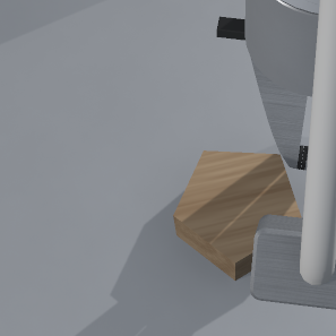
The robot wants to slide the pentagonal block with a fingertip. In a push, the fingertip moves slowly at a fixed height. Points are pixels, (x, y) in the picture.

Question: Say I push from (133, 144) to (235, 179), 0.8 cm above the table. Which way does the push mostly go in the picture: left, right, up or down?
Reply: right

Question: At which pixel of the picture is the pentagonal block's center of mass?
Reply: (238, 210)

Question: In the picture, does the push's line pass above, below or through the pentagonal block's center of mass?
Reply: Above it

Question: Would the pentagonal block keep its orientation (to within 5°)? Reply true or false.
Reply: false
